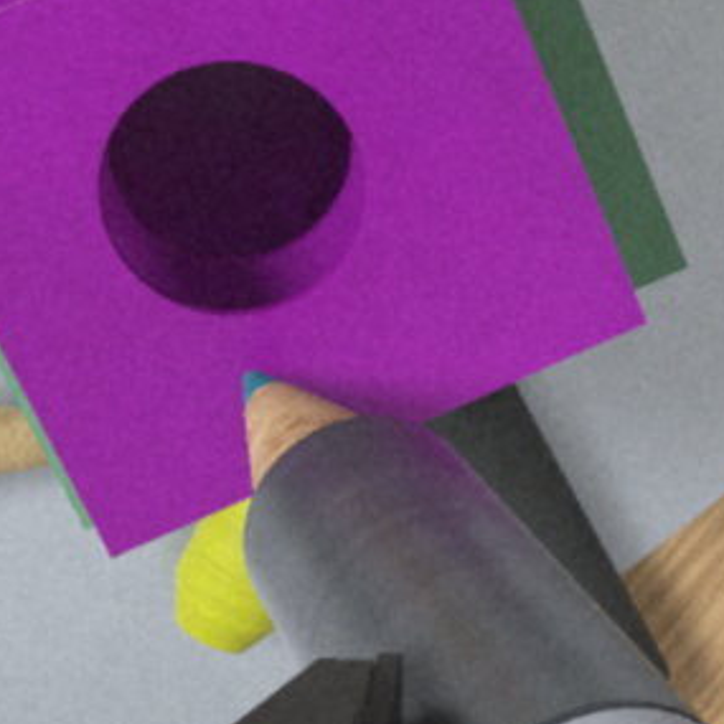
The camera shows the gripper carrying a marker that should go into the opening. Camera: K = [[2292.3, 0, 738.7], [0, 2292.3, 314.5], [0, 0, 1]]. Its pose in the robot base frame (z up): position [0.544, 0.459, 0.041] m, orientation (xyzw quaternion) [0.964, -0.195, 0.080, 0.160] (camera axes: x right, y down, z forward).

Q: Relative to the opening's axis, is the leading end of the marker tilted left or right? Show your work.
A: Leading end at [253, 379]
50 mm back along its center line: [419, 607]
If it were straight, that would be at [267, 632]
The difference has a component of 153.3 px right
At about 16.69 px/mm, that's 153.3 / 16.69 = 9.2 mm
Its rear end leans asin(9.2 / 50) = 11° that way, so its leading end points left
Final answer: Left

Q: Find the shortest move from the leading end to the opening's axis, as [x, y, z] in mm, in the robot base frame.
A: [5.1, 14.8, 0.0]

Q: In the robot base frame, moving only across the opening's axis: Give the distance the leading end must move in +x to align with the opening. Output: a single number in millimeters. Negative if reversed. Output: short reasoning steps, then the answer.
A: Move right ≈ -0.7 mm, along [0.93, -0.37, 0.00]
Move away from the camera ≈ -15.6 mm, along [-0.37, -0.93, 0.00]
x: -0.7 × 0.93 + -15.6 × -0.37 = 5.1 mm
Final answer: 5.1

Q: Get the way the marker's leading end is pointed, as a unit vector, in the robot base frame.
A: [-0.17, 0.06, -0.98]

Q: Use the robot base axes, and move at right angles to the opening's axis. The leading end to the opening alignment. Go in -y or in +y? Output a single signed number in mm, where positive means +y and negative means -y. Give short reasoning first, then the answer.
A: Move right ≈ -0.7 mm, along [0.93, -0.37, 0.00]
Move away from the camera ≈ -15.6 mm, along [-0.37, -0.93, 0.00]
y: -0.7 × -0.37 + -15.6 × -0.93 = 14.8 mm
Final answer: 14.8

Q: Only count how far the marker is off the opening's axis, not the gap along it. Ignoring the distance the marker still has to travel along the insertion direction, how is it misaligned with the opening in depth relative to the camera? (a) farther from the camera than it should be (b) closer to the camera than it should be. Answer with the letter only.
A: a

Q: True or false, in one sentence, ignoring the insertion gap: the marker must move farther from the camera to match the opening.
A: False, it must not move farther from the camera.

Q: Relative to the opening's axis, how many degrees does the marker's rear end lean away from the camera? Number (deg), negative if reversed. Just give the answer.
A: -1
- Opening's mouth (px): [233, 190]
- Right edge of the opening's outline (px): [365, 185]
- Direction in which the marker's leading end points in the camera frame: [-0.39, -0.25, 0.88]

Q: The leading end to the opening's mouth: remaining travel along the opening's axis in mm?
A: Can't tell exactly when looking along the axis: probably 0 to 9 mm. A look from the side would settle it.
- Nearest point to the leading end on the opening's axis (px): [233, 191]
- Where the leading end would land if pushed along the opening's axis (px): [252, 378]
